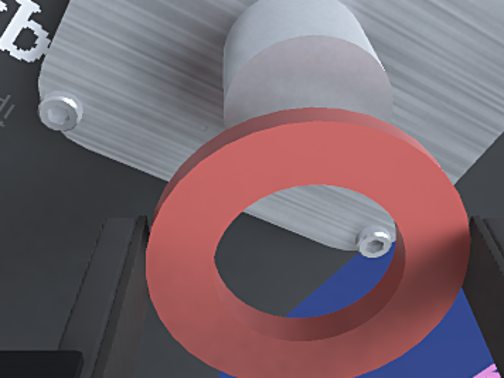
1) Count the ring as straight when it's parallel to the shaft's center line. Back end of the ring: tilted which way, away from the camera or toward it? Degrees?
Toward the camera, 7°

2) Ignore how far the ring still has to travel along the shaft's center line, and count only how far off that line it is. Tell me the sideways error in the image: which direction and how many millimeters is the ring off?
Left, 4 mm

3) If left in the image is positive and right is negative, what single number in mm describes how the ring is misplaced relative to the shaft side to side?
+4 mm

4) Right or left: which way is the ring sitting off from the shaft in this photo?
left

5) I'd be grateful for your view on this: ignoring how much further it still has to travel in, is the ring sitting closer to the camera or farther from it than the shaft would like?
farther

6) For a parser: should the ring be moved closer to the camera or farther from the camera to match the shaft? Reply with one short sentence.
It should be moved closer to the camera.

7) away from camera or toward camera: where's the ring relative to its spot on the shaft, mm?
away from camera, 15 mm

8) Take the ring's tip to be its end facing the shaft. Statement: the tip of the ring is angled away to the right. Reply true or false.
false
